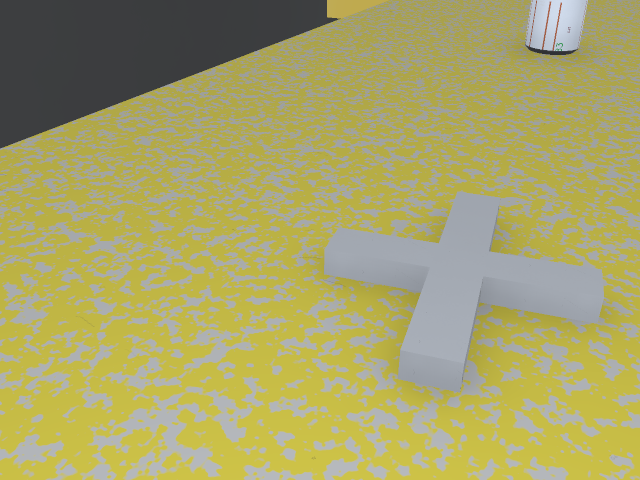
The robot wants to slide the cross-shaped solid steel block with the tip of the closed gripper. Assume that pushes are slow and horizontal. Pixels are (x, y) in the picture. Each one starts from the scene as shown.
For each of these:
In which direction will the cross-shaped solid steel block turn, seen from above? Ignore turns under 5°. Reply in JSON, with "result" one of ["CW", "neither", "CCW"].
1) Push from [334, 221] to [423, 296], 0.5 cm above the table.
{"result": "CCW"}
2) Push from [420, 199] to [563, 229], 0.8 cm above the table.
{"result": "CW"}
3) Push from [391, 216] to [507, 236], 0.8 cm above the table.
{"result": "CW"}
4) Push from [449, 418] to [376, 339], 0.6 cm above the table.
{"result": "CW"}
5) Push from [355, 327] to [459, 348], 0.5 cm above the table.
{"result": "CCW"}
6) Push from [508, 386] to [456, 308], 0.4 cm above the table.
{"result": "CW"}
